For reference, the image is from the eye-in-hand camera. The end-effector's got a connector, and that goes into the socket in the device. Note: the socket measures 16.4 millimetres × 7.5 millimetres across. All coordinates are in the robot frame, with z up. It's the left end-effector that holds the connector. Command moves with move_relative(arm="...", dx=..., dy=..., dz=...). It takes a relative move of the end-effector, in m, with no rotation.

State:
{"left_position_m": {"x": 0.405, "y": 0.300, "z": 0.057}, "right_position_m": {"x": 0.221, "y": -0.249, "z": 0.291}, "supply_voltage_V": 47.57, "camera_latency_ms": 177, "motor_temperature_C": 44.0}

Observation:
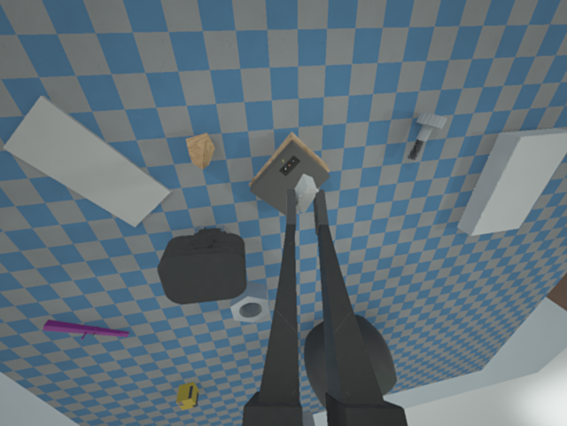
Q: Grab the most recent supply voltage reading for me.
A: 47.57 V
